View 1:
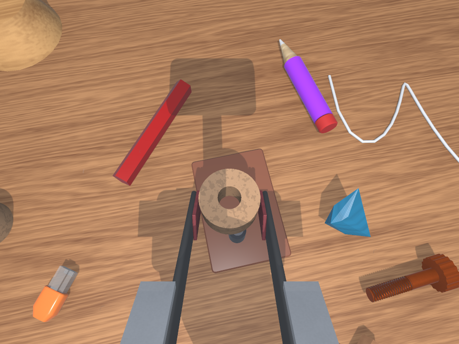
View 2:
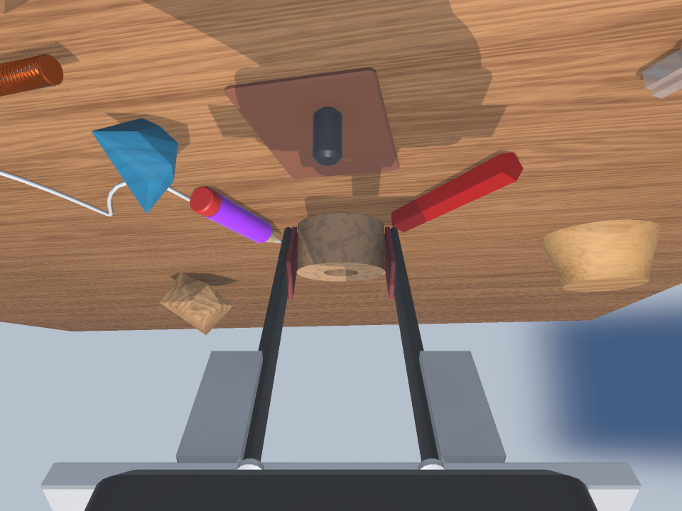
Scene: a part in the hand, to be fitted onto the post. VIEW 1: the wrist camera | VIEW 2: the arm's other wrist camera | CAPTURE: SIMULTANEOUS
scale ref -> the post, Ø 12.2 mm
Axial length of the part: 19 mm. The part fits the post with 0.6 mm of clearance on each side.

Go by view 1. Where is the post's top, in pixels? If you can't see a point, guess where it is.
(237, 229)
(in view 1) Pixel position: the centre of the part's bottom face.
(229, 206)
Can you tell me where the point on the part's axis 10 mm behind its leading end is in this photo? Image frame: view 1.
(229, 201)
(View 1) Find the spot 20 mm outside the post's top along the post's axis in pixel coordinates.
(238, 223)
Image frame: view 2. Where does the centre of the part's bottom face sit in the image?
(340, 226)
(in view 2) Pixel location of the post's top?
(327, 161)
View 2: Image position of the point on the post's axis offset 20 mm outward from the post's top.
(327, 208)
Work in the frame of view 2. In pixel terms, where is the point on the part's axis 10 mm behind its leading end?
(340, 250)
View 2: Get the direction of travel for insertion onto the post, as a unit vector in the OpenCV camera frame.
[0.00, -0.97, 0.25]
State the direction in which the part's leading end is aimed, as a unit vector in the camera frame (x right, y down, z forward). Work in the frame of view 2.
[0.00, -0.97, 0.25]
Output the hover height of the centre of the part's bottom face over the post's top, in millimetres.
24.2 mm
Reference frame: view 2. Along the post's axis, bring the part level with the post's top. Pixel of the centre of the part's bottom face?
(340, 171)
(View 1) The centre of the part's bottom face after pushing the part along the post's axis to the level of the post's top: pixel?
(229, 215)
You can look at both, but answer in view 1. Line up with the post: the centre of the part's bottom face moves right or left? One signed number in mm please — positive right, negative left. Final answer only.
5.5
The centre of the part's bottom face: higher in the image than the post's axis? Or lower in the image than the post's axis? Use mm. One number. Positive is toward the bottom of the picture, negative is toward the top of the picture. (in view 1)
-10.0
